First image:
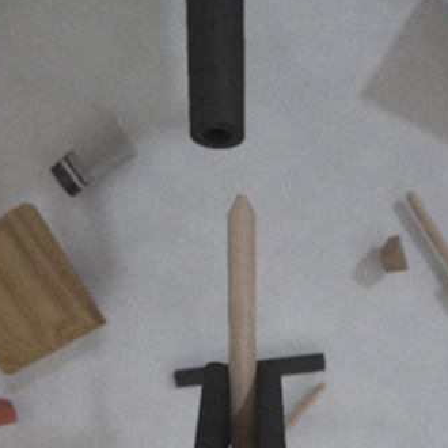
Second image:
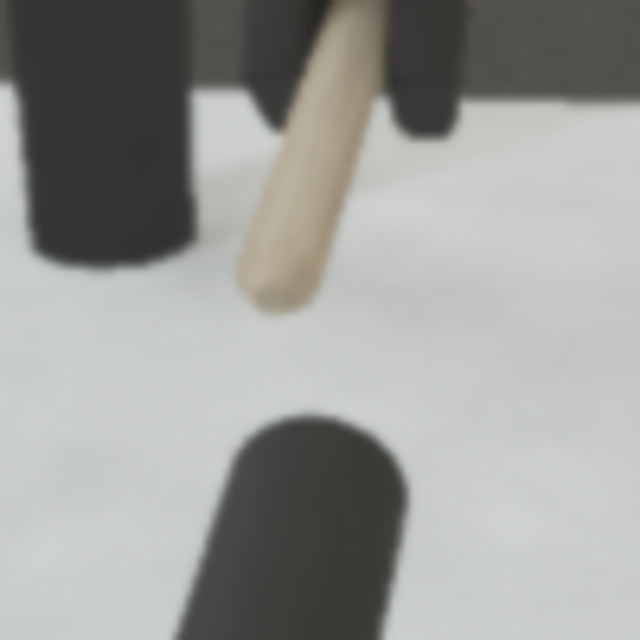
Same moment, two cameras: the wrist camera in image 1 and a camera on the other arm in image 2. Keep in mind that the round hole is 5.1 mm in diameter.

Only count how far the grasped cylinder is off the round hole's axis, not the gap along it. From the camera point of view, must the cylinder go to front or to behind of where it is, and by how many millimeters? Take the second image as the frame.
To behind, 3.2 mm
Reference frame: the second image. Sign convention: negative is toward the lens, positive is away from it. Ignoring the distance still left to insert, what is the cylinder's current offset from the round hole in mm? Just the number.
-3.2
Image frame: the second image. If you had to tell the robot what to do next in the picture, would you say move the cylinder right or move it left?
I'd say move it right.
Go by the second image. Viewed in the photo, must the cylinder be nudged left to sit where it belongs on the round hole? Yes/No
No
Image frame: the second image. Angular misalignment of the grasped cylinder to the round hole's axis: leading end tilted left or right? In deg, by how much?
0°
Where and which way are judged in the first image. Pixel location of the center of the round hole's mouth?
[217, 136]
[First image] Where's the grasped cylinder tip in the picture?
[241, 196]
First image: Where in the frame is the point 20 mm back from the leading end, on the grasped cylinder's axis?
[242, 319]
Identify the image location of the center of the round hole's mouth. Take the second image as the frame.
[317, 495]
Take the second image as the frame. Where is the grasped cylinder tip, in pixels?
[269, 300]
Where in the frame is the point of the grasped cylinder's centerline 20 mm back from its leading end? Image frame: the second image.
[324, 139]
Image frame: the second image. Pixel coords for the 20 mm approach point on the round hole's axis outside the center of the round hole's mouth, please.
[368, 301]
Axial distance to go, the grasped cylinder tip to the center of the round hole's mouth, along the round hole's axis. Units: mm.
11.1 mm
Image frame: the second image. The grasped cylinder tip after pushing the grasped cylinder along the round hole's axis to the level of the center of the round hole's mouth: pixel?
[231, 412]
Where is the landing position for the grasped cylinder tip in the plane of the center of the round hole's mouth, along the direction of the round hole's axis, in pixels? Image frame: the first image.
[241, 121]
